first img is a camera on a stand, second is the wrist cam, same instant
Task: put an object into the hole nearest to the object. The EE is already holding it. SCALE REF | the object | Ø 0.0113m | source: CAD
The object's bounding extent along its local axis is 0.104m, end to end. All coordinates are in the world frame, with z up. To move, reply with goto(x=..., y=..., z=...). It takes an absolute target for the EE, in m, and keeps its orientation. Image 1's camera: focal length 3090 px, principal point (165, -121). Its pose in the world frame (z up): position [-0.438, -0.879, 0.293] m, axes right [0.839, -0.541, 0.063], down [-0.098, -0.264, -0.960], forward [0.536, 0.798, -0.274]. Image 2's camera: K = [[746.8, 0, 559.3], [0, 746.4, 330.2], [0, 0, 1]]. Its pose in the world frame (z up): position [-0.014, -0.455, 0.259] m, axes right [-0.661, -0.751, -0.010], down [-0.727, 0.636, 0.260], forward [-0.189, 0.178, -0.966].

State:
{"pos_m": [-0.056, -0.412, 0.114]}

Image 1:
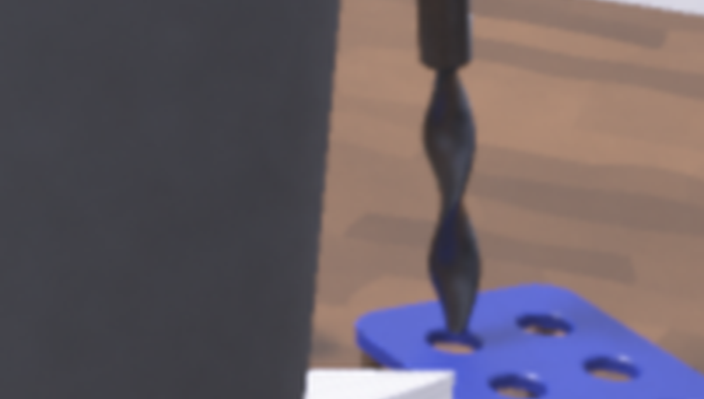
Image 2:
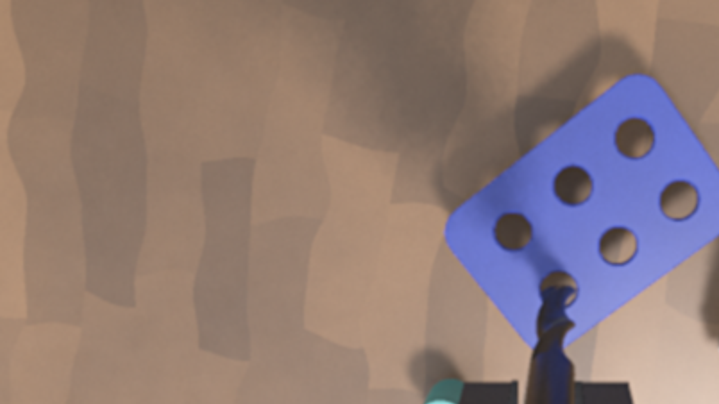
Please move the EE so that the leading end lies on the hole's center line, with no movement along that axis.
goto(x=-0.056, y=-0.412, z=0.114)
